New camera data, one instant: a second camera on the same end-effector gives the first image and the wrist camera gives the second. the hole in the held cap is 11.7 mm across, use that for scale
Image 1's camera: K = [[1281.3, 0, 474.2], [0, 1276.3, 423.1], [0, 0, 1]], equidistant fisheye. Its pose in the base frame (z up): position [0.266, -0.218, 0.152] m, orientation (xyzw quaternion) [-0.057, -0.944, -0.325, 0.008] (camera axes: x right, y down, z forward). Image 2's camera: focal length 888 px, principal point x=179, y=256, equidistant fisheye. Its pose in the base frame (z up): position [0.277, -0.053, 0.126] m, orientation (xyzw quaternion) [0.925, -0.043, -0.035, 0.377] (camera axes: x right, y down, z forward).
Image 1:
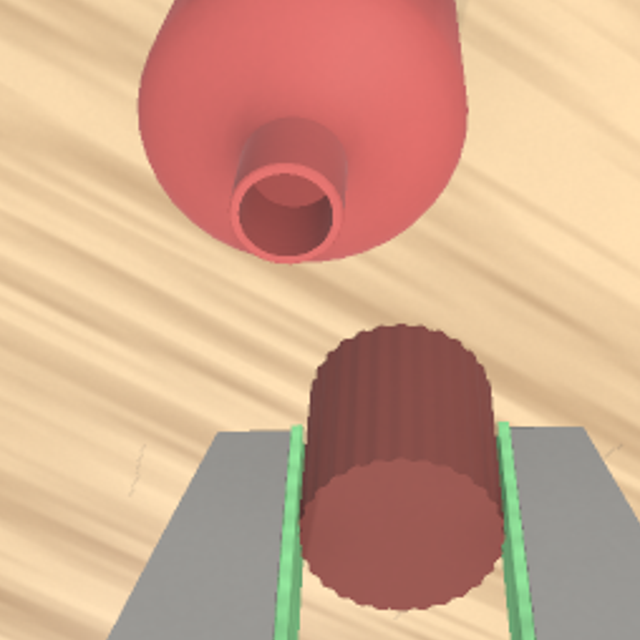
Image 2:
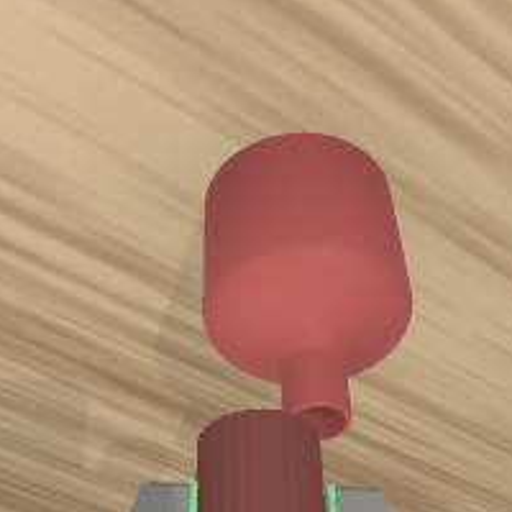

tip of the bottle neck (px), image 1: x=285, y=215
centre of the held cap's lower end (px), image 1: x=400, y=399
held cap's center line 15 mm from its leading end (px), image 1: x=401, y=510
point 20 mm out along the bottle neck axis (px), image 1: x=267, y=337
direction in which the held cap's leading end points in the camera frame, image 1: [-0.05, -0.60, 0.79]
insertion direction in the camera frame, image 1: [-0.05, -0.61, 0.79]
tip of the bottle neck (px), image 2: x=317, y=423
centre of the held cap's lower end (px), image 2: x=258, y=443
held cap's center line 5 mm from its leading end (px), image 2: x=259, y=476
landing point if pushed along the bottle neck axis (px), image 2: x=256, y=372
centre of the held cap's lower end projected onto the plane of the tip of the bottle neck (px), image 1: x=400, y=325
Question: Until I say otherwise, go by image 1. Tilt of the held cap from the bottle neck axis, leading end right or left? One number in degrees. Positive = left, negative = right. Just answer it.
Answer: 0
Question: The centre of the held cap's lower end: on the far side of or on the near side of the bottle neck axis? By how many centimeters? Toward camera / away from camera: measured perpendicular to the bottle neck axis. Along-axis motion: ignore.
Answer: far side, 1.13 cm
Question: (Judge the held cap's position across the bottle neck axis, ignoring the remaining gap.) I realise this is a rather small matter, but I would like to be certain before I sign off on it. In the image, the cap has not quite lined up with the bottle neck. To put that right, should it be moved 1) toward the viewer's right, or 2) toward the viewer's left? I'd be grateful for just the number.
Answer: 2
